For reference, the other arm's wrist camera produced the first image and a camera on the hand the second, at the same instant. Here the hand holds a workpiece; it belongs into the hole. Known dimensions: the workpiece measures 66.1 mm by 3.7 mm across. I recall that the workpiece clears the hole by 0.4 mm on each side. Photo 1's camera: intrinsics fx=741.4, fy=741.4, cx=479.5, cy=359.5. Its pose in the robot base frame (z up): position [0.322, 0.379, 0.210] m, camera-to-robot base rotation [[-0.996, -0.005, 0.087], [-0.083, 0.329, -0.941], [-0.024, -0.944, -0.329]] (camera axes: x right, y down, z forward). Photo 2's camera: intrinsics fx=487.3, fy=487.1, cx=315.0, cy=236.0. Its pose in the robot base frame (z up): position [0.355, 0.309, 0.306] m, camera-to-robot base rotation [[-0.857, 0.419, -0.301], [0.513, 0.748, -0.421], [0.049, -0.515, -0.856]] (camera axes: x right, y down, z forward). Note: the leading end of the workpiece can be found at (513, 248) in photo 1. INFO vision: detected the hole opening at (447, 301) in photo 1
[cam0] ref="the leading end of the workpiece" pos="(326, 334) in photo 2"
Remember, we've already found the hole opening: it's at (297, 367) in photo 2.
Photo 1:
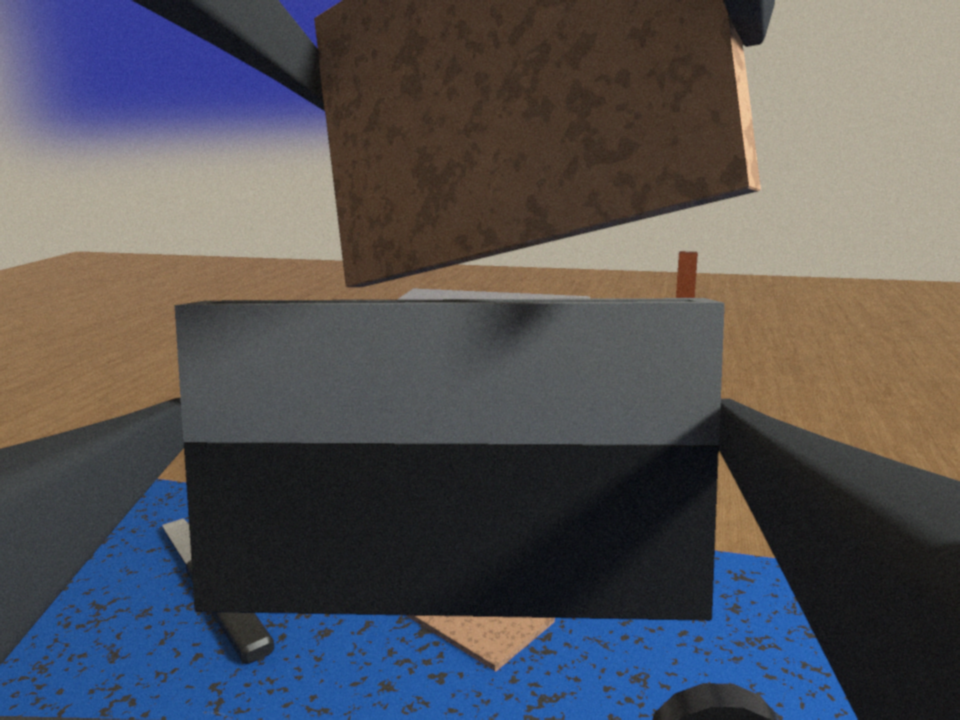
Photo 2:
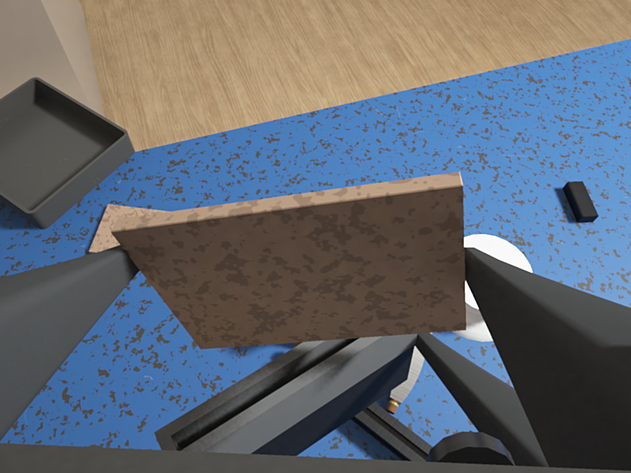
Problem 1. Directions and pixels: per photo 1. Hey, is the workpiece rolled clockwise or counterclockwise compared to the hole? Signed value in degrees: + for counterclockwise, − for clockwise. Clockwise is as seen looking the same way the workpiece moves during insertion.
-36.0
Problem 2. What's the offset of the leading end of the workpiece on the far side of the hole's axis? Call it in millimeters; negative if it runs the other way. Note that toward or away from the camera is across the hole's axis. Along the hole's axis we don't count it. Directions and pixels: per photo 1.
0
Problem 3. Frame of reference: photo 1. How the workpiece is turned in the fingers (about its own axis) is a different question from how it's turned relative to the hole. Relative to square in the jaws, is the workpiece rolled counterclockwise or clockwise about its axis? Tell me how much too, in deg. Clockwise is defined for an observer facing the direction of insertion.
Clockwise, 0.3 degrees
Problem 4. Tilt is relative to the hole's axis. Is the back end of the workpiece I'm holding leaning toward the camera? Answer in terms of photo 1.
No.
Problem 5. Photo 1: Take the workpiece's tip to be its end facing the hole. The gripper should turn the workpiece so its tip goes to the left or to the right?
So the tip goes to the left.
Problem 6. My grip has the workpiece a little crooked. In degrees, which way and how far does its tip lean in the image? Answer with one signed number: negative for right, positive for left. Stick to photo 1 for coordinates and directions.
-6.4°
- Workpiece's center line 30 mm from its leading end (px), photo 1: (487, 32)
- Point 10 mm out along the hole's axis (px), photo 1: (446, 228)
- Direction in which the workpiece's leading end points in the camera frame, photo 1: [0.12, 0.99, -0.01]
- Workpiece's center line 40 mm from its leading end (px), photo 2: (281, 221)
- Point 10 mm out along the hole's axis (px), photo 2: (294, 348)
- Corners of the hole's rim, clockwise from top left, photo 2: (170, 435), (396, 297), (406, 308), (177, 452)
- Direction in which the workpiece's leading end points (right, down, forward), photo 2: [0.23, 0.68, 0.70]
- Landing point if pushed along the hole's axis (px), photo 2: (327, 348)
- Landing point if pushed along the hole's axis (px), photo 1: (513, 301)
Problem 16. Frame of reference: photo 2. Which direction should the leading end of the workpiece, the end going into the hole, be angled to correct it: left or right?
left
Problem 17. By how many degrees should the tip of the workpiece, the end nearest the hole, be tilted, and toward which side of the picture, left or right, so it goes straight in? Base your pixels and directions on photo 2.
9.9° to the left
